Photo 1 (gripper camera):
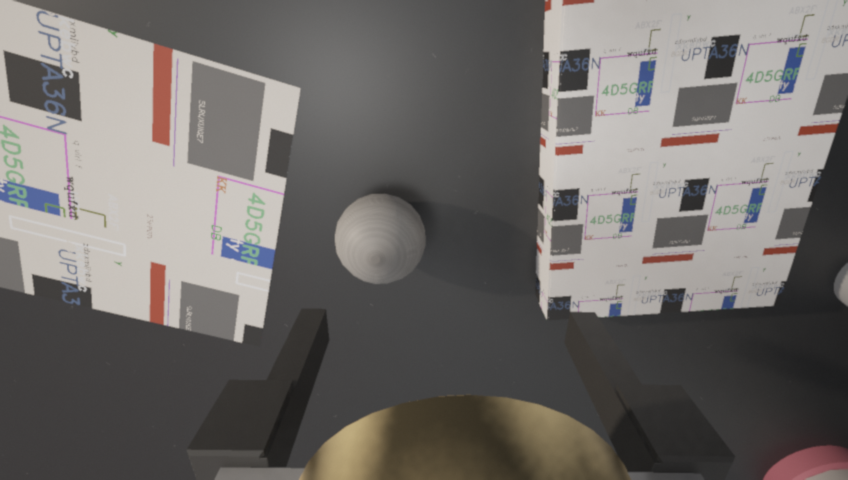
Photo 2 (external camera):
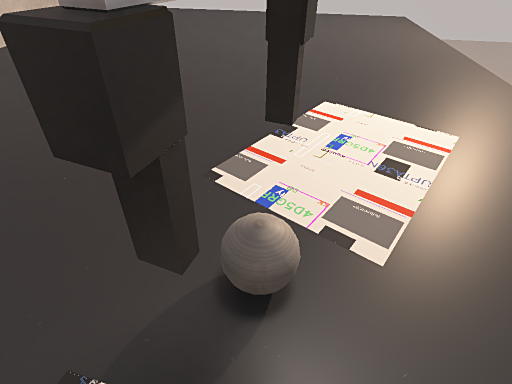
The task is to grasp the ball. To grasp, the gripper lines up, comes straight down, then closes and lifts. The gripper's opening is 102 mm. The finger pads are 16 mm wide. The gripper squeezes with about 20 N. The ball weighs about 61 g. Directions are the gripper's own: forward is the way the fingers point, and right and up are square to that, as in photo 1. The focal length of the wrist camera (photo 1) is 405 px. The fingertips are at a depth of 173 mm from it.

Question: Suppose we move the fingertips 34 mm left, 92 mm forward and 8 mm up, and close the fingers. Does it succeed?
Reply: Yes
